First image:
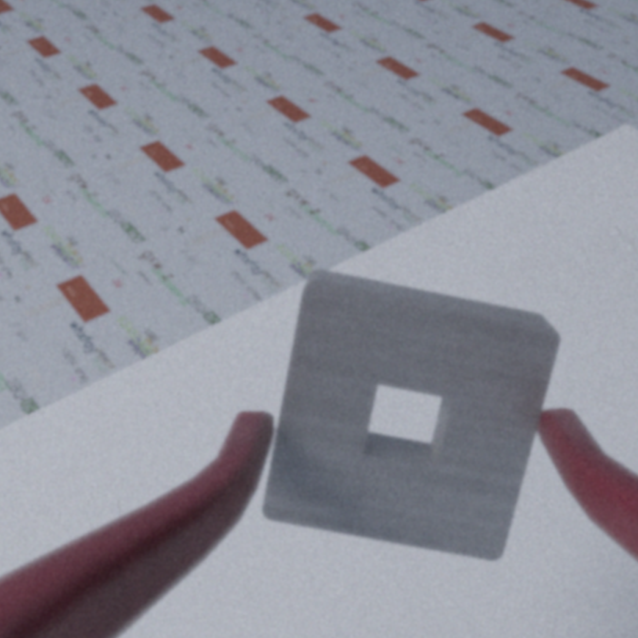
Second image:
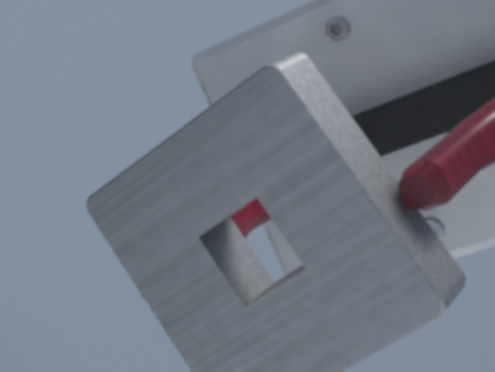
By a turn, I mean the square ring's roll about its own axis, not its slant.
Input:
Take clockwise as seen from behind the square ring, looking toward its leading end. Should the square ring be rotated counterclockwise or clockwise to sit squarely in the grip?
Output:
counterclockwise
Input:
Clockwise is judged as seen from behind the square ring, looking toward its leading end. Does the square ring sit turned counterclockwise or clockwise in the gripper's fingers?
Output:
clockwise
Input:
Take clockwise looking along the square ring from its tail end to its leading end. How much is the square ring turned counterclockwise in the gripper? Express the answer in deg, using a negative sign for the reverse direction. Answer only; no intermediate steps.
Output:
-12
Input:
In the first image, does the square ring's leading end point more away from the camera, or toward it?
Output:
away
